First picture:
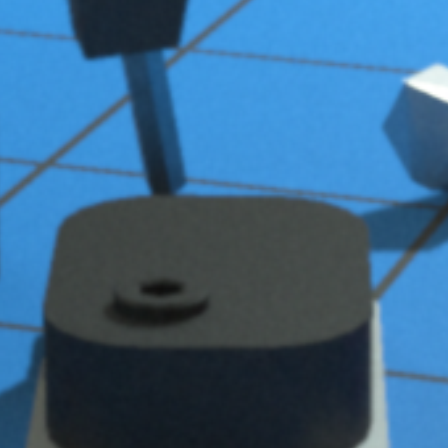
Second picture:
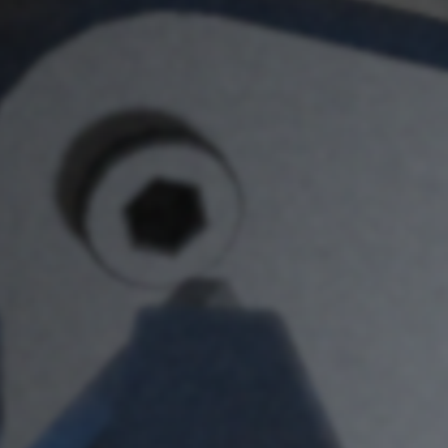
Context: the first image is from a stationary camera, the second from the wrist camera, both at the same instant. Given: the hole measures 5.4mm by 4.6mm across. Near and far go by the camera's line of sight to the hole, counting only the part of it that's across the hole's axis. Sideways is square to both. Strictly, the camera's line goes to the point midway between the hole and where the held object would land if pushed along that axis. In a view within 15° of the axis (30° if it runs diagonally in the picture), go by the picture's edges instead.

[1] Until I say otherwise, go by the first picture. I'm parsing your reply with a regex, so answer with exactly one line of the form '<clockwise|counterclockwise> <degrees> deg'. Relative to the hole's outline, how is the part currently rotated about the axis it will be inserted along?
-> counterclockwise 17 deg
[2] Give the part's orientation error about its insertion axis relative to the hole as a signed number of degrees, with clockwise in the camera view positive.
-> -17°
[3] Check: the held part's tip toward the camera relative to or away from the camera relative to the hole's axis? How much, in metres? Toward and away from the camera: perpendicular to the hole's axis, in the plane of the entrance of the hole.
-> 0.000 m
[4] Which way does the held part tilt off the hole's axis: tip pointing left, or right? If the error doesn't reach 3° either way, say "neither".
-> right
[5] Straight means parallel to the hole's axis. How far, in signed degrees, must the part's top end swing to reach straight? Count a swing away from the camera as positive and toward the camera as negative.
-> +27°
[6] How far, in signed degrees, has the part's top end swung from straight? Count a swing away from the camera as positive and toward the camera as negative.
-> -27°
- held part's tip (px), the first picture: (166, 183)
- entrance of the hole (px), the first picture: (160, 287)
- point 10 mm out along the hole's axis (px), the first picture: (159, 201)
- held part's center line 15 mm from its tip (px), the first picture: (148, 86)
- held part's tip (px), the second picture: (207, 310)
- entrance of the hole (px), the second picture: (164, 216)
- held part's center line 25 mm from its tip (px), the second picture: (112, 427)
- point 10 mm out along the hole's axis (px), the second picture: (203, 284)
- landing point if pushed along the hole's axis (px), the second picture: (160, 227)
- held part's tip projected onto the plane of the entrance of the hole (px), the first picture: (167, 288)
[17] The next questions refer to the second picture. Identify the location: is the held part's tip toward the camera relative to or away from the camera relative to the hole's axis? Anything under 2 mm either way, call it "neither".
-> neither
